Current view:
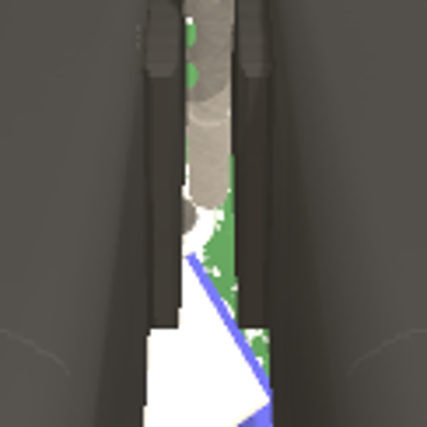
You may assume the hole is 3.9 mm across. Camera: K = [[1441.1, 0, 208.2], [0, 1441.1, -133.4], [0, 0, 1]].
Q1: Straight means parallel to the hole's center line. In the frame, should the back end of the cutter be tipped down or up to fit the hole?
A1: down
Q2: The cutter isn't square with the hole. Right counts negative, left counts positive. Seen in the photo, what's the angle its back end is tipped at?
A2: 15°
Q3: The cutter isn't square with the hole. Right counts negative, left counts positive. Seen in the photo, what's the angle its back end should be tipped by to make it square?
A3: -15°
